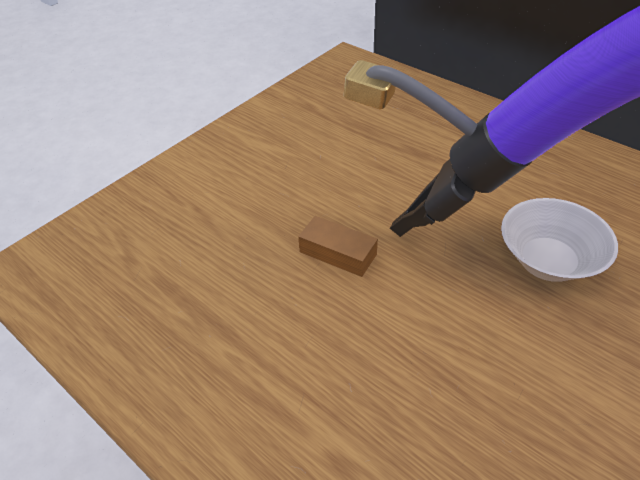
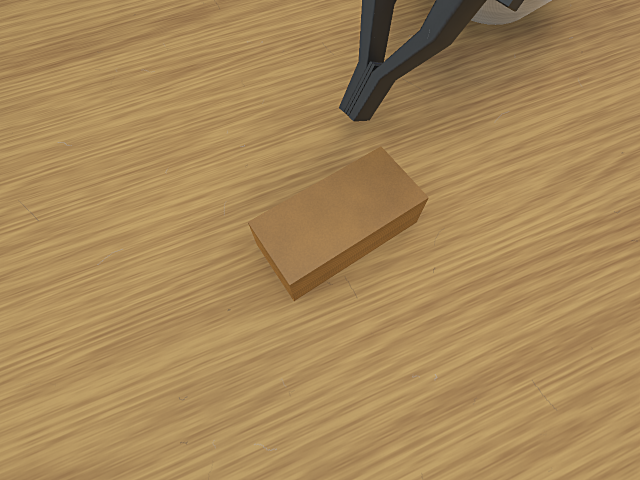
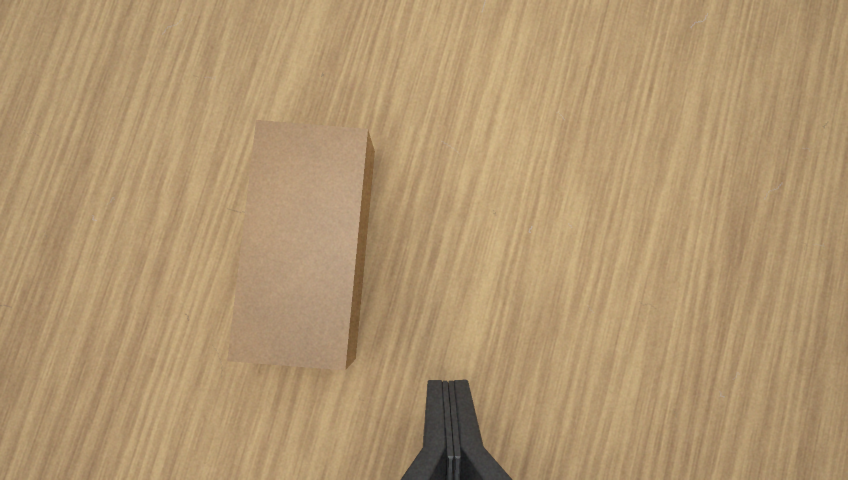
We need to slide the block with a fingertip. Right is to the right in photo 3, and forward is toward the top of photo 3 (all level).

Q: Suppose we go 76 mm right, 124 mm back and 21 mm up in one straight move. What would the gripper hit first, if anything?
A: The bowl
